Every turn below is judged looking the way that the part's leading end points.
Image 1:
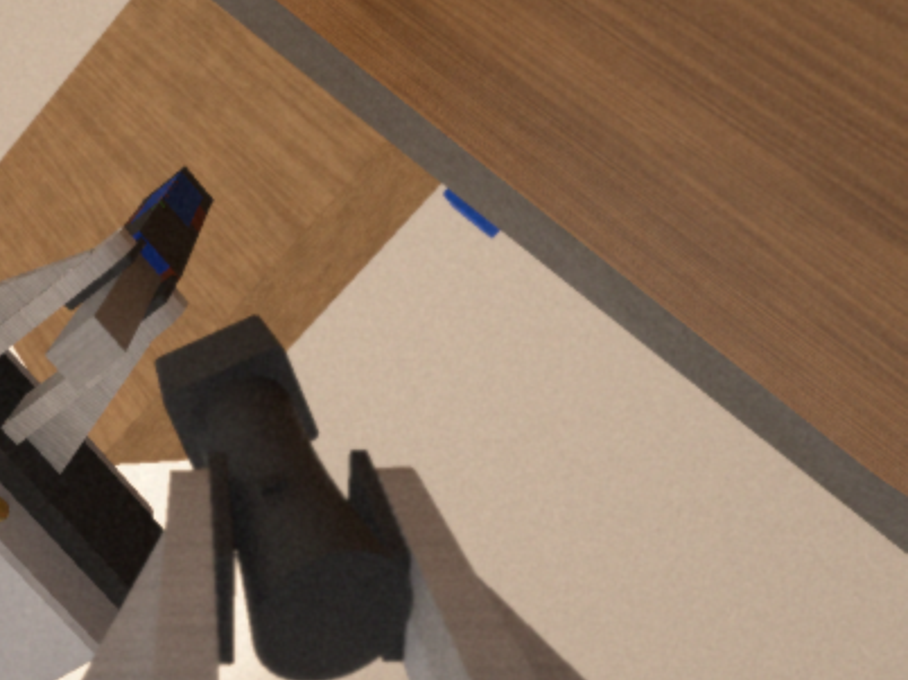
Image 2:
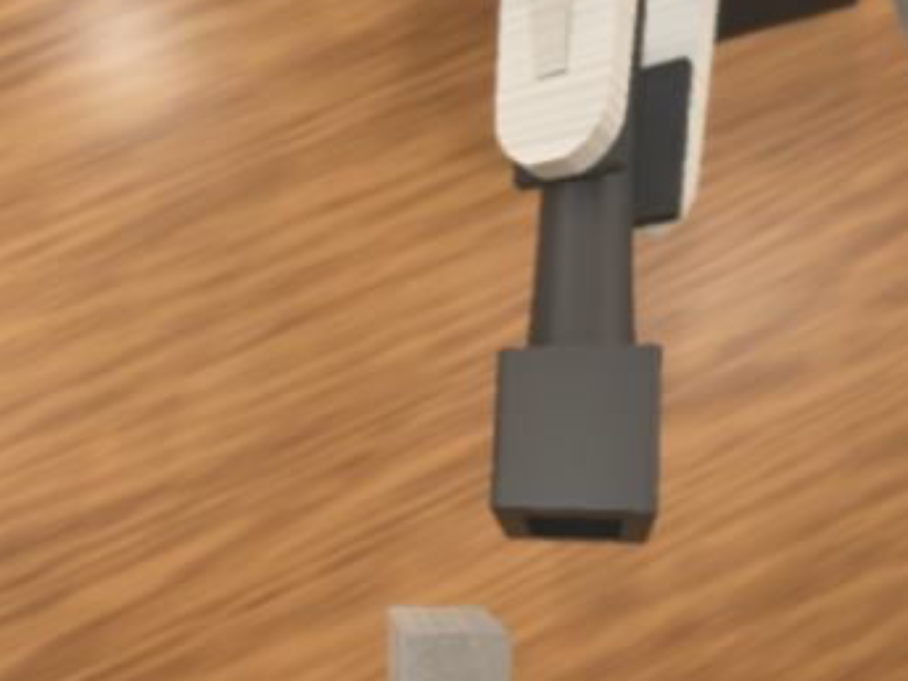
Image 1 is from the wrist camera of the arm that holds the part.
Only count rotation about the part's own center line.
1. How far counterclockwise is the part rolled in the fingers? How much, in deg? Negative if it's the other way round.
22
